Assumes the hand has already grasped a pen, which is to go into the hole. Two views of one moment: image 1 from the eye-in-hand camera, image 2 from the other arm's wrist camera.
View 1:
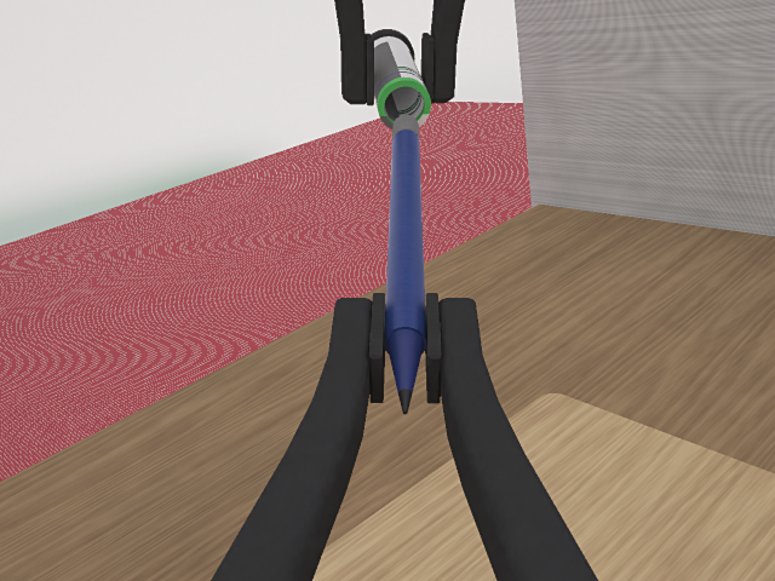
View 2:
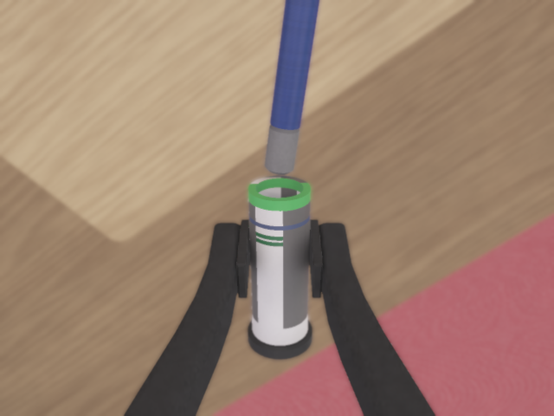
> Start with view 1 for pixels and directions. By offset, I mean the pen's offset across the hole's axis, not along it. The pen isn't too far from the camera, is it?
Yes, it is.
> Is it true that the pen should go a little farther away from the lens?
No
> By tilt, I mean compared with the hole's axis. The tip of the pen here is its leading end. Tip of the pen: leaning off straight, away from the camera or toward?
Away
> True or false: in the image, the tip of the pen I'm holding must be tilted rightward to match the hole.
False
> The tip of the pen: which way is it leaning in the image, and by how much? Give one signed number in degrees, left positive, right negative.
-7°
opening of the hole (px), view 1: (404, 106)
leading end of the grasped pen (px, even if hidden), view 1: (405, 126)
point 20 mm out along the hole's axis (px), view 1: (414, 133)
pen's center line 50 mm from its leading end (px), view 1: (405, 202)
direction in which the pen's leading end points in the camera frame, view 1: [0.02, -0.56, 0.83]
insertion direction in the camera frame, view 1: [-0.12, -0.56, 0.82]
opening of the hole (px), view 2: (279, 187)
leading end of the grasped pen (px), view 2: (278, 170)
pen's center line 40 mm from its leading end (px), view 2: (301, 8)
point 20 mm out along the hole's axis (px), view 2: (279, 110)
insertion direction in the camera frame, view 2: [0.00, 0.90, 0.44]
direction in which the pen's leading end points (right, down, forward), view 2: [-0.13, 0.88, 0.45]
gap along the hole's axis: 3 mm
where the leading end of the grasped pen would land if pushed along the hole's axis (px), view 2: (278, 179)
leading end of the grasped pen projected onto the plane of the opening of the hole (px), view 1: (404, 122)
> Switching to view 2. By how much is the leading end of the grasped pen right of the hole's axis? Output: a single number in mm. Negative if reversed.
0
